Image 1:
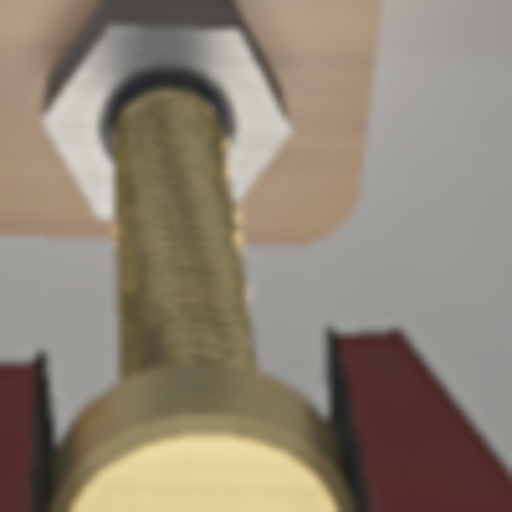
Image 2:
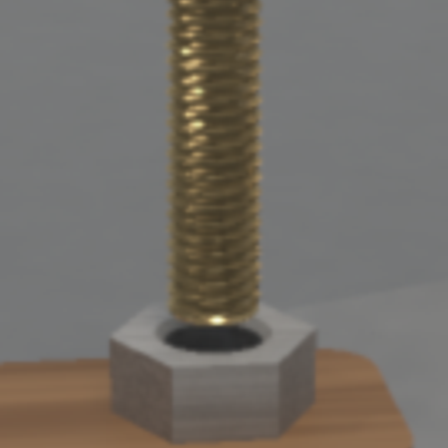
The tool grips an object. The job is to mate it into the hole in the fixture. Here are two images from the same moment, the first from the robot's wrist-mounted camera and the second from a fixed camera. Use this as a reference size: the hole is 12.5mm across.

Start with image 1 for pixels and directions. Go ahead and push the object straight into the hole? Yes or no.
Yes. It's lined up and straight, so push it straight in.
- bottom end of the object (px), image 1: (168, 139)
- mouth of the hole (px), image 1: (167, 126)
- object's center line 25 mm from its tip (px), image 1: (178, 261)
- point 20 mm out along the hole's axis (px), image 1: (175, 219)
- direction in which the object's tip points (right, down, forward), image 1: [-0.01, -0.34, 0.94]
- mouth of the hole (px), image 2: (213, 332)
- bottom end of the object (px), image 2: (213, 310)
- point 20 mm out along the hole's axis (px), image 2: (213, 180)
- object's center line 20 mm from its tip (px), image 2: (213, 158)
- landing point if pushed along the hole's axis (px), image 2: (213, 332)
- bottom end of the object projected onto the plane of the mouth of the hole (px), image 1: (167, 126)
